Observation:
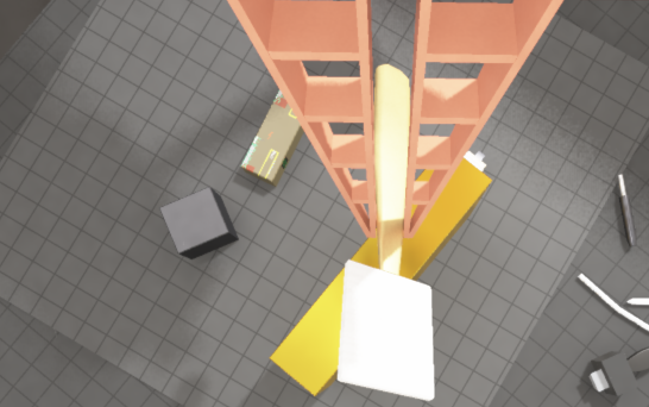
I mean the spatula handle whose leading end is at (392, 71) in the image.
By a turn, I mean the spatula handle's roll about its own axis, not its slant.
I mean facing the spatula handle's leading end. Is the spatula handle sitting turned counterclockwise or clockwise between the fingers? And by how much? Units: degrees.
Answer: Counterclockwise, 28.6 deg

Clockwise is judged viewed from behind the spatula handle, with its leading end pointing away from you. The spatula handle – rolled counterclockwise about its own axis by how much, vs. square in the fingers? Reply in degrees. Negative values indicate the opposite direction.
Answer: -28.6

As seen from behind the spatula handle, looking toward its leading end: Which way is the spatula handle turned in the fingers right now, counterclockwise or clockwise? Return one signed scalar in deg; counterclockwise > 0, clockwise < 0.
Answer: -28.6
